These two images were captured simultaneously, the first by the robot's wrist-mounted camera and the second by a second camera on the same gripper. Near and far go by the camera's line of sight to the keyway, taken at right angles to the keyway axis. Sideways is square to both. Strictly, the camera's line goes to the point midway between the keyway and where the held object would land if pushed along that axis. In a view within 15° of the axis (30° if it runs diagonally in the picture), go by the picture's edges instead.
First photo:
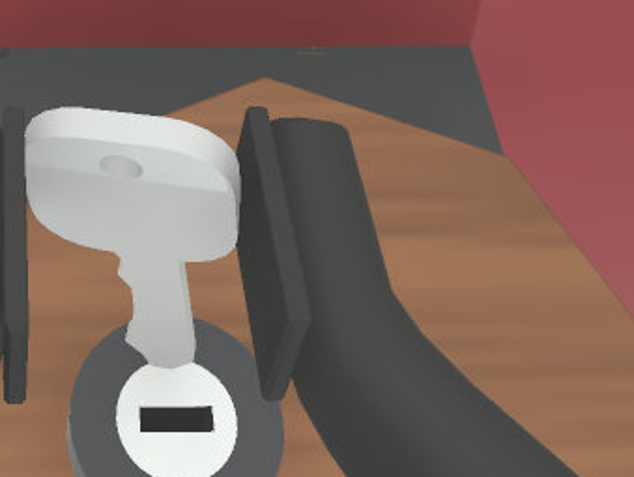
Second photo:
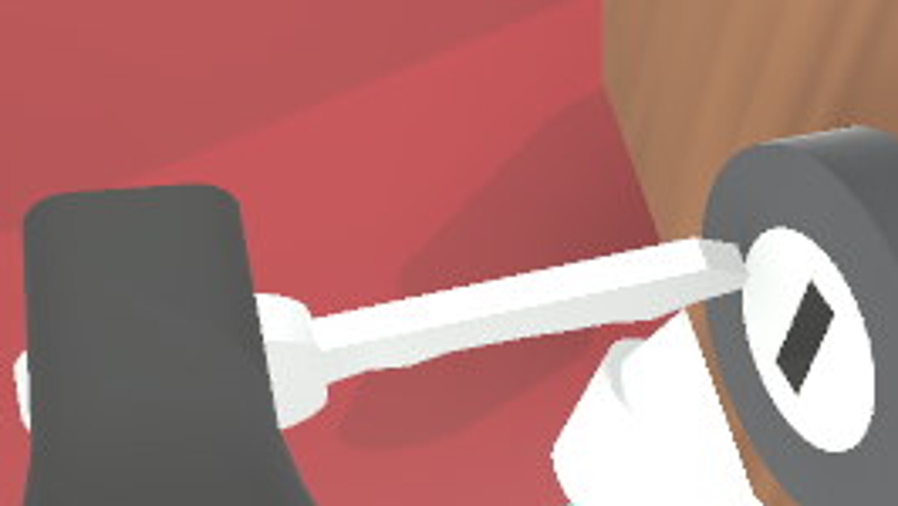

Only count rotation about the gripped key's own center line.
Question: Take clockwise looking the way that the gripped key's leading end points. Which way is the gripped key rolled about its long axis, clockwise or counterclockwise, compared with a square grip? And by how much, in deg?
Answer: 15 degrees clockwise
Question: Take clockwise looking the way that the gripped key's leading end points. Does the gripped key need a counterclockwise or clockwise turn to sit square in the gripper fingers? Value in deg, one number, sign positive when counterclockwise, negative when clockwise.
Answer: 15
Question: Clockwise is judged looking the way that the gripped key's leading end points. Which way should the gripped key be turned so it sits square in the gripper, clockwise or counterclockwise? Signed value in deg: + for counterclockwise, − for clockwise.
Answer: 15
